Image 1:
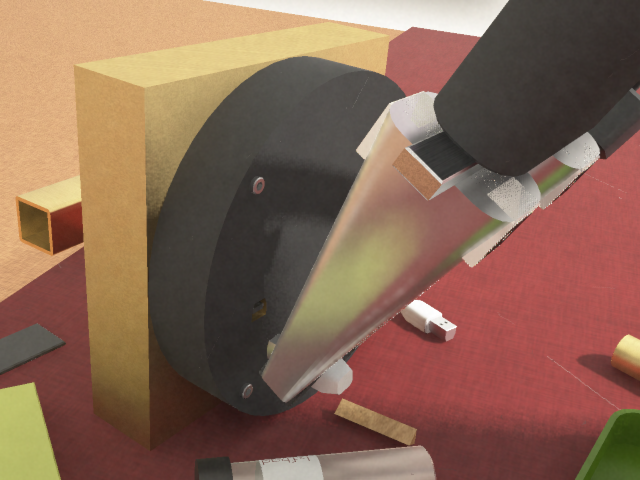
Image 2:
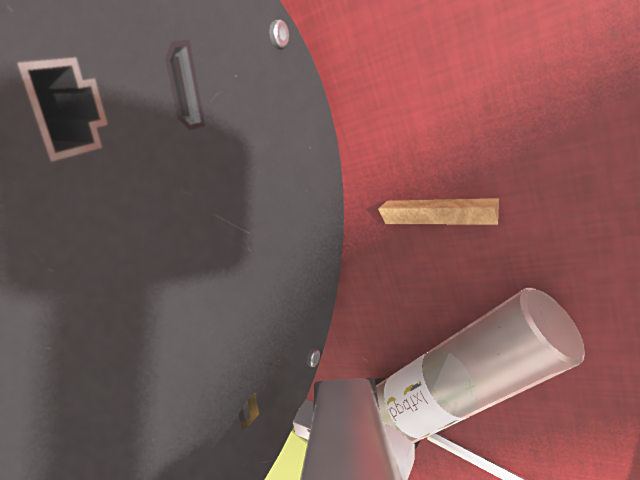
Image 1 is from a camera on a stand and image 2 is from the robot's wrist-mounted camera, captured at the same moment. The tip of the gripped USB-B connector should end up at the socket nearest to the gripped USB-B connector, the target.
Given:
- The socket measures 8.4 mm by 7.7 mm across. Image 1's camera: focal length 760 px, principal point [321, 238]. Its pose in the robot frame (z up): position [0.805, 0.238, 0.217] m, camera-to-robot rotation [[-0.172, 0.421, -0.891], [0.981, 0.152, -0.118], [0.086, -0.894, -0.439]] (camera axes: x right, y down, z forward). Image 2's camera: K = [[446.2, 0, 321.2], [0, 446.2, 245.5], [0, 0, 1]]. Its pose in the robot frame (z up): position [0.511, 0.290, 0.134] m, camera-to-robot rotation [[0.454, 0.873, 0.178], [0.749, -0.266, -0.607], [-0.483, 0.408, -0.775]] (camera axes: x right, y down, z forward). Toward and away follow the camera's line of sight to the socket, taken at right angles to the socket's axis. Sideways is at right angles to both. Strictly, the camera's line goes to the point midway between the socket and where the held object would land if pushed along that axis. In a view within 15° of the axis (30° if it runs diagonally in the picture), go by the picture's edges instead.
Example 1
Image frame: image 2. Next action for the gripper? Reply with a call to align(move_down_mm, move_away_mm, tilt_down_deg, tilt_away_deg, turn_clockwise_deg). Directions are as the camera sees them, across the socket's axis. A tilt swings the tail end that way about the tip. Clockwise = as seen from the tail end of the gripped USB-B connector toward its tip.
align(3.7, -8.6, -1, -1, 7)
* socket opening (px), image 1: [259, 309]
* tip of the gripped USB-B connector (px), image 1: [273, 344]
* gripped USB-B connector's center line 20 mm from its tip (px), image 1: [316, 367]
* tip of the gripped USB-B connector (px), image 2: [300, 417]
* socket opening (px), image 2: [248, 412]
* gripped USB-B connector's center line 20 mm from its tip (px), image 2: [363, 443]
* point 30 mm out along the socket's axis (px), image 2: [344, 451]
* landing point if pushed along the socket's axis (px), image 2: [267, 405]
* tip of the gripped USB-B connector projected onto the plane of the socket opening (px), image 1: [250, 332]
